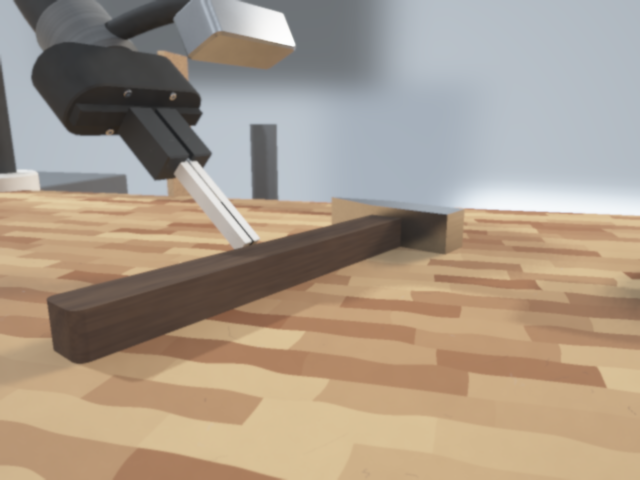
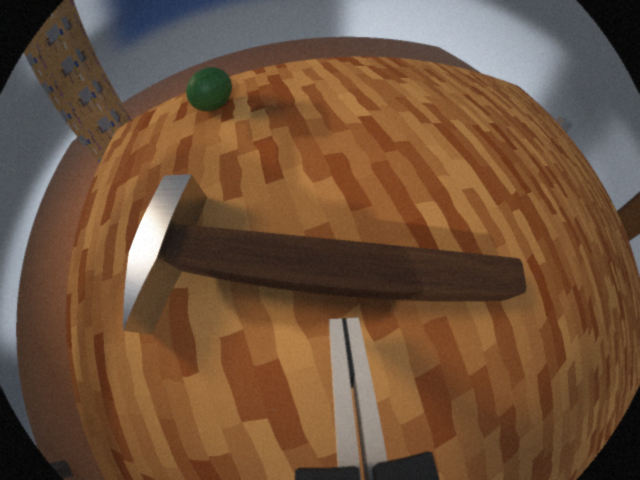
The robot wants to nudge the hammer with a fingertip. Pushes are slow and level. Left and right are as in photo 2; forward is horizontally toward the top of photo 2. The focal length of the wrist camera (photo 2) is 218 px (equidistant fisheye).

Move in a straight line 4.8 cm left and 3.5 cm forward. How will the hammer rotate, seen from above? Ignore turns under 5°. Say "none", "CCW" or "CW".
CCW
